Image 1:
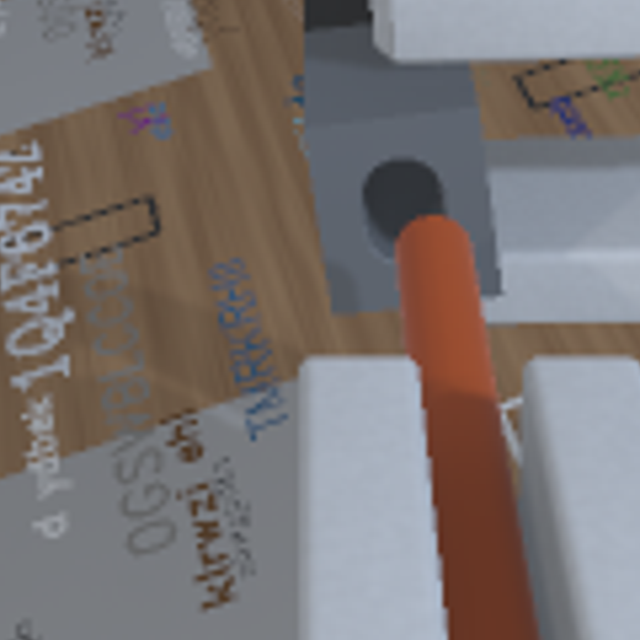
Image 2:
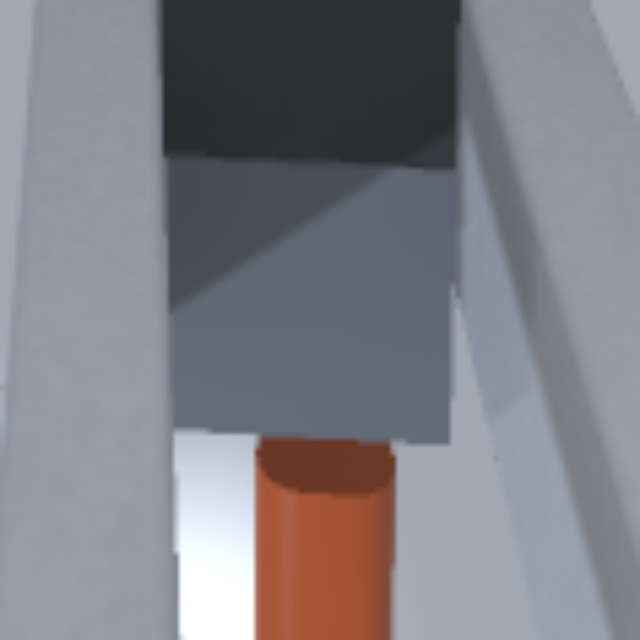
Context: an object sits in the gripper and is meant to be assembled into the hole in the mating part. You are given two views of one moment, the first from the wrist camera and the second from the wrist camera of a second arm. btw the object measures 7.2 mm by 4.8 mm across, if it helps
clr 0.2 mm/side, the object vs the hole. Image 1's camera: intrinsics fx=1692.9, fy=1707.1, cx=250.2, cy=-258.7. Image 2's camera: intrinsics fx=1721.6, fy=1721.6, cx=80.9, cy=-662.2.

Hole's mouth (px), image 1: (404, 213)
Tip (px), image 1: (435, 266)
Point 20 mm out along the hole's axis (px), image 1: (425, 405)
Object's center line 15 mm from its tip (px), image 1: (456, 418)
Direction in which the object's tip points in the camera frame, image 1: [0.03, -0.25, 0.97]
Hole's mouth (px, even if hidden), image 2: (302, 349)
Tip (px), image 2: (325, 455)
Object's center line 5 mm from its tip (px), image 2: (324, 538)
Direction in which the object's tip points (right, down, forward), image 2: [-0.02, -0.98, -0.17]
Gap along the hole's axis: 4.8 mm
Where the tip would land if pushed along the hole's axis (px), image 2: (326, 373)
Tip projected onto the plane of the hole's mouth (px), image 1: (430, 226)
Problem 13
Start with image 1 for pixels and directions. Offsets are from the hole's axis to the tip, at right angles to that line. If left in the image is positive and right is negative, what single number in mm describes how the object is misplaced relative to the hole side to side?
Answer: -1.6 mm
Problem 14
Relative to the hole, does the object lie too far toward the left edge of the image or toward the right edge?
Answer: It lies too far toward the right edge.
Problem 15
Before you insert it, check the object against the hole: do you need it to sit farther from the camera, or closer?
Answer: Closer
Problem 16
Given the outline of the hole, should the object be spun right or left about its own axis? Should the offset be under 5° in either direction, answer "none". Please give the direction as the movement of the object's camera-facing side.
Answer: none
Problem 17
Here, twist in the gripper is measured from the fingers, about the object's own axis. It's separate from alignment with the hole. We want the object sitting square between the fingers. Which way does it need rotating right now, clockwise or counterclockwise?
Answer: It needs rotating clockwise, by 8°.
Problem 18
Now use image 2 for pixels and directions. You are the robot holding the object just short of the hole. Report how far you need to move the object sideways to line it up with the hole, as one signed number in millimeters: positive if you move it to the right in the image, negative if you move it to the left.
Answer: -1.2 mm
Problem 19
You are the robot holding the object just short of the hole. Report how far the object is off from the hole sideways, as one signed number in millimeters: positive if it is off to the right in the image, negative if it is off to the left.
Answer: +1.2 mm
